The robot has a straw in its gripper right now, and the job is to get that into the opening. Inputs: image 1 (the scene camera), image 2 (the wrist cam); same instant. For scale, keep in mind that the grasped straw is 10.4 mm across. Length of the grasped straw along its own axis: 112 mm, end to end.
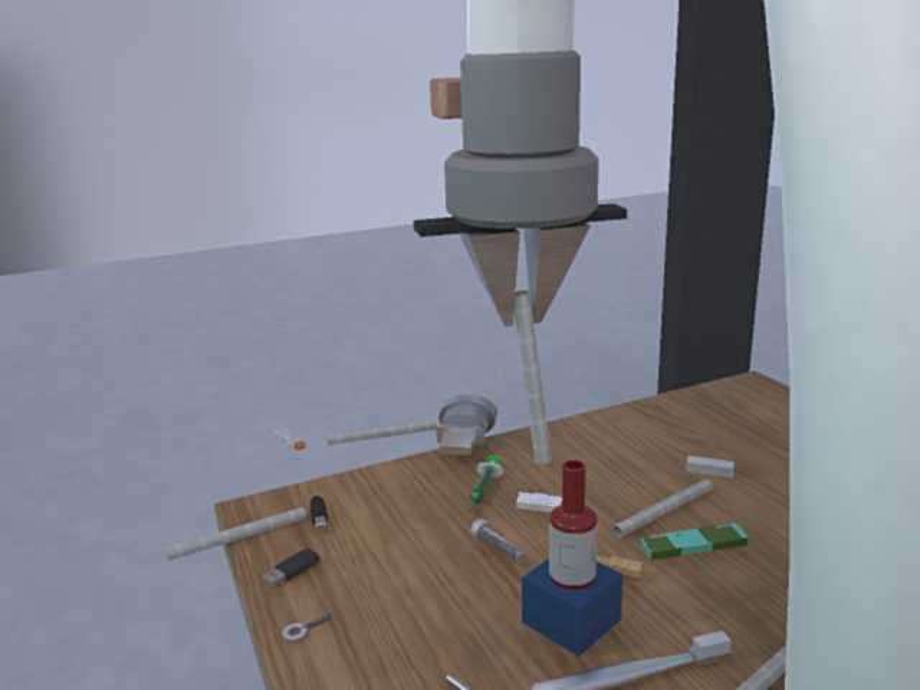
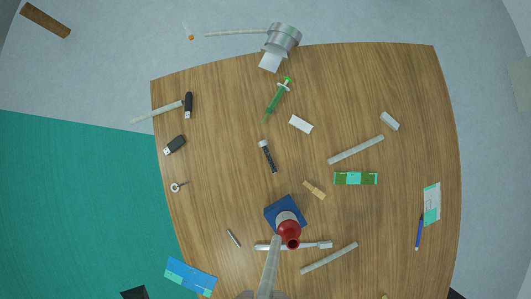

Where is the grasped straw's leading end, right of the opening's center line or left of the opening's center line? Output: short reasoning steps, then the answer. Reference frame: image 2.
Tip at [276, 238], opening at [292, 244]
Gap along the axis ≈ 2.6 mm
Pushed straight in, it lands at [276, 237]
Its miss has a component of 14.6 px left
Scale that way ≈ 0.94 px/mm
Offset = 14.6 / 0.94 = 15.5 mm
So: Left
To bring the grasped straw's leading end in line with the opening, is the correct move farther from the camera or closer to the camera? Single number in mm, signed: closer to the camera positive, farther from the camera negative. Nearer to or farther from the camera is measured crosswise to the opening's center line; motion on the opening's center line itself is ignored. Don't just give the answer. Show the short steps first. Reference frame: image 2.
Image 2: tip at [276, 238], opening at [292, 244]
Image 1: tip at [543, 459], opening at [574, 465]
Let g be the gap along the axis, d the offset away from image 2's camera, and s the offset to the right in image 2
s ≈ -15.4 mm
In image 2 it looks -9.8 mm out along the axis: 0.44 g + 0.89 d + 0.07 s = -9.8
In image 1 it looks 2.7 mm out along the axis: 0.87 g - 0.41 d + 0.27 s = 2.7
Solving: g = 2.6 mm, d = -11.1 mm
So: -11.1
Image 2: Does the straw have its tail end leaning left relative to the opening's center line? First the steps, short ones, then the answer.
Tip at [276, 238]
50 mm back along its center line: [271, 262]
If it were straight, that would be at [279, 262]
The difference has a component of 7.7 px left
At about 1.23 px/mm, that's 7.7 / 1.23 = 6.3 mm
Its tail end leans asin(6.3 / 50) = 7° that way, so its tip points right
So: Yes
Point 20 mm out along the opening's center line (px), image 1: [574, 436]
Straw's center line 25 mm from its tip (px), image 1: [538, 425]
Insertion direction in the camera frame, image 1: [0.04, 0.94, 0.35]
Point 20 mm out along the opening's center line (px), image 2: [295, 252]
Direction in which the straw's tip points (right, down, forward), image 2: [0.13, 0.00, 0.99]
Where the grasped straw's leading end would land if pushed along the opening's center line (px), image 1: [543, 463]
